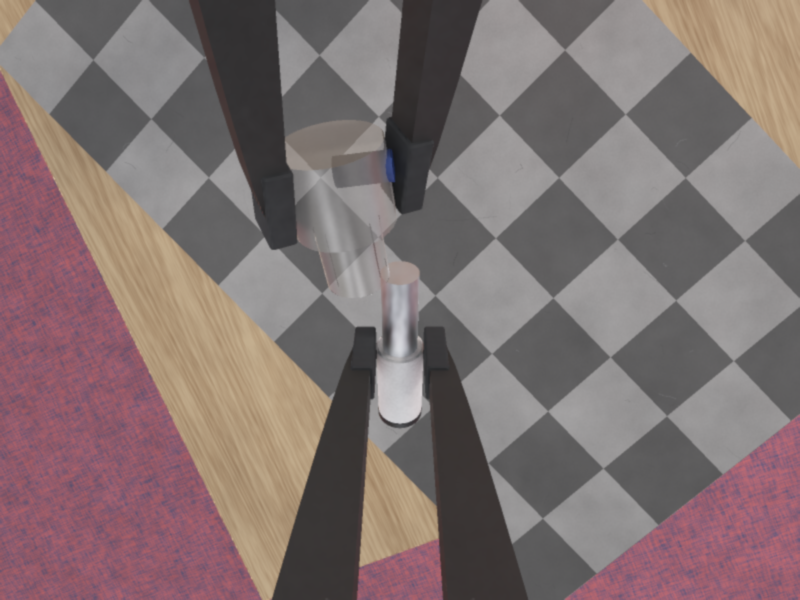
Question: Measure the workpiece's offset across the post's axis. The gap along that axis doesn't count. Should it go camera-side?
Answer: No.
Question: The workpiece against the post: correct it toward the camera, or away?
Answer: away
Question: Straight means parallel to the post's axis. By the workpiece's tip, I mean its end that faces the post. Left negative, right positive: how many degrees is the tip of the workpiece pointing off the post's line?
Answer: 7°
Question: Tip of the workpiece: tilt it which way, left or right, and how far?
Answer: 7° to the left
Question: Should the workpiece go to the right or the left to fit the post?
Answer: It should go to the right.
